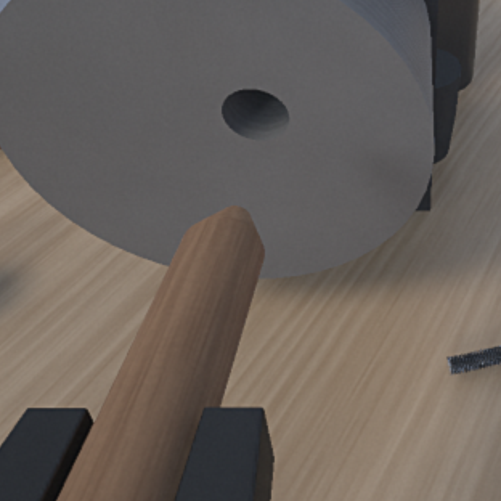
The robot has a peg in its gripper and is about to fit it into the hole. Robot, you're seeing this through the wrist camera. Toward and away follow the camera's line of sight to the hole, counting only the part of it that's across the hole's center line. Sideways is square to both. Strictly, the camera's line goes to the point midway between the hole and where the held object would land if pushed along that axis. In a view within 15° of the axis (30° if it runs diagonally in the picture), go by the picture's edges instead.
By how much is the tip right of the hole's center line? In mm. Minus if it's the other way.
3
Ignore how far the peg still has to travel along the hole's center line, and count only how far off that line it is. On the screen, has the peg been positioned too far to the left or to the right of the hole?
It has been positioned too far to the right.
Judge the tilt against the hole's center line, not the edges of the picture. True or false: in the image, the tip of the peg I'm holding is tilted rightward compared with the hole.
True
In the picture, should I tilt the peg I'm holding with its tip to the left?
Yes
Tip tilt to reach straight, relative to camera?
7° toward the camera.
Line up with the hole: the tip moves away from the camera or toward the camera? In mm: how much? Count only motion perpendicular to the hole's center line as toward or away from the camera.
Away, 10 mm
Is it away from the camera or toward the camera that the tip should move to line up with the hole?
Away
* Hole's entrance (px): (255, 115)
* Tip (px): (236, 216)
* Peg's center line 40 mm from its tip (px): (154, 430)
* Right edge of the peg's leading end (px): (250, 220)
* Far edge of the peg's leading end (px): (233, 226)
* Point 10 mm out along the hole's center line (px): (246, 142)
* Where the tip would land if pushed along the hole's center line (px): (277, 88)
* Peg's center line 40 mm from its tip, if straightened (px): (162, 451)
